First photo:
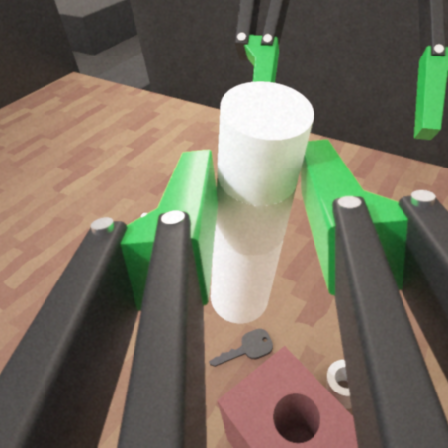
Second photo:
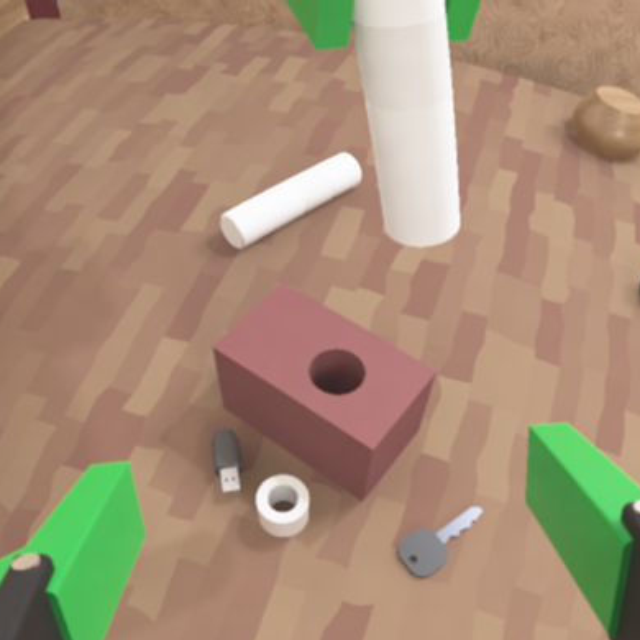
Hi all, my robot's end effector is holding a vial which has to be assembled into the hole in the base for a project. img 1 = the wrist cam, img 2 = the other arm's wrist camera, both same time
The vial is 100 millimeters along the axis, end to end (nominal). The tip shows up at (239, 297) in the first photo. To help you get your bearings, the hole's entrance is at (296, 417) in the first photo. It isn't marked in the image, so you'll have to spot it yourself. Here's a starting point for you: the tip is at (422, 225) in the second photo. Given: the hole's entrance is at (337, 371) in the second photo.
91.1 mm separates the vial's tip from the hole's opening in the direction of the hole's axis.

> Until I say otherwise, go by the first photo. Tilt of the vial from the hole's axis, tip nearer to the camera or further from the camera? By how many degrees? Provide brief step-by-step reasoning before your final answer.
If it were straight, the vial would be seen about 37° from end-on
It's seen about 29° from end-on
Its top leans 37 - 29 = 8° nearer to the camera, so its tip points further from the camera
Answer: 8° further

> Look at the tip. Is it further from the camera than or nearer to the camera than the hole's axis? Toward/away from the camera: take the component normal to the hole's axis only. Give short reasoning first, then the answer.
The first photo: tip at (239, 297), hole at (296, 417)
The second photo: tip at (422, 225), hole at (337, 371)
Let g be the gap along the axis, d the offset away from the first photo's camera, and s the offset to the right in the first photo
s ≈ -21.2 mm
In the first photo it looks 44.5 mm out along the axis: 0.39 g + 0.92 d + 0.09 s = 44.5
In the second photo it looks 51.0 mm out along the axis: 0.58 g - 0.75 d - 0.31 s = 51.0
Solving: g = 91.6 mm, d = 11.6 mm
Answer: further

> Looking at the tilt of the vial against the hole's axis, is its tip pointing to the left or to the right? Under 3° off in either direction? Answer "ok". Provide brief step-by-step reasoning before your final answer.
Tip at (239, 297)
50 mm back along its center line: (250, 225)
If it were straight, that would be at (225, 210)
The difference has a component of 23.3 px to the right
At about 2.84 px/mm, that's 23.3 / 2.84 = 8.2 mm
Its top leans asin(8.2 / 50) = 9° that way, so its tip points to the left
Answer: left

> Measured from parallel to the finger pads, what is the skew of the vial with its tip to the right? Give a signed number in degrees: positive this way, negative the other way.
-9

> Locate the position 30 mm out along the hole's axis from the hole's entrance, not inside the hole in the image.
(295, 390)

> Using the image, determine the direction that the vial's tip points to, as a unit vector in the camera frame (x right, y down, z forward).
[-0.08, 0.70, 0.71]

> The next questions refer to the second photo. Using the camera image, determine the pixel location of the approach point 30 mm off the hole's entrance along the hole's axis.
(340, 328)

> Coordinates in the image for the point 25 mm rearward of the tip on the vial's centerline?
(416, 162)

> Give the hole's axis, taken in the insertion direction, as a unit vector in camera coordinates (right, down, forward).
[-0.01, 0.43, 0.90]

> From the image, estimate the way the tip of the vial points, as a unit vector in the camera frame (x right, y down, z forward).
[0.19, 0.50, 0.84]

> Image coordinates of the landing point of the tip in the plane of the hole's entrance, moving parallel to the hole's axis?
(391, 381)

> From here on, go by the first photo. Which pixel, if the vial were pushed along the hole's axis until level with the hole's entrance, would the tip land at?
(255, 398)

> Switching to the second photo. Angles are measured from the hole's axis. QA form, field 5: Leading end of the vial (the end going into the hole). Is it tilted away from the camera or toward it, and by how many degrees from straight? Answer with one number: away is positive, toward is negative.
-3°

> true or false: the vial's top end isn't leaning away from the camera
false
